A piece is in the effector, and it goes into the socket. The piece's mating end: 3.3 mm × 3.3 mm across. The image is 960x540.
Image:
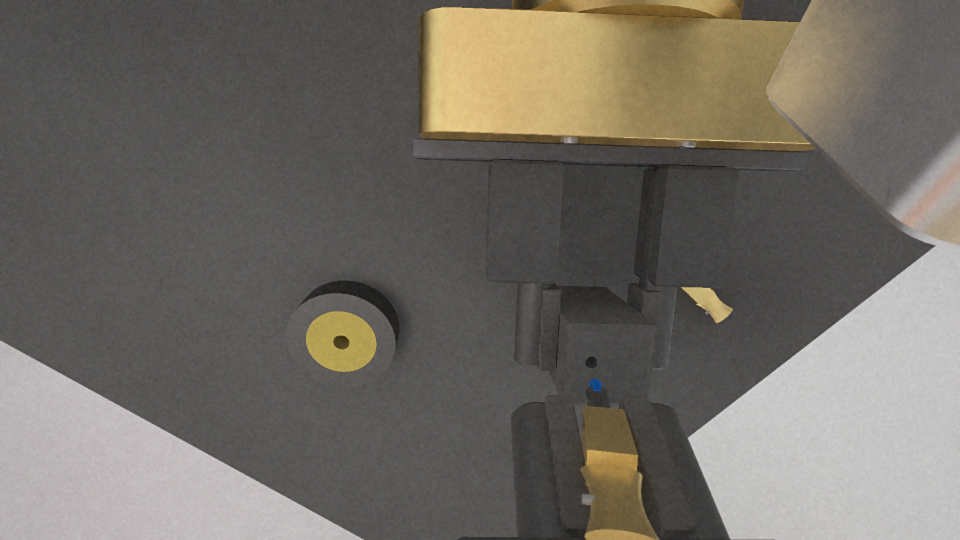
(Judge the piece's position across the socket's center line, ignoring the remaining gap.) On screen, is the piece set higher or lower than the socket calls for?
lower
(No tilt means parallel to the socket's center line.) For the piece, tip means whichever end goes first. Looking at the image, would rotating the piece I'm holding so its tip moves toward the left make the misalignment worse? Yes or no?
No
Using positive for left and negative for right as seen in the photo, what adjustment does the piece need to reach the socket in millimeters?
-1.7 mm
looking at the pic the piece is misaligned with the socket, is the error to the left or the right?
to the left
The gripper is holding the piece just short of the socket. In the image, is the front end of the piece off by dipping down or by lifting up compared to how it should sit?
down
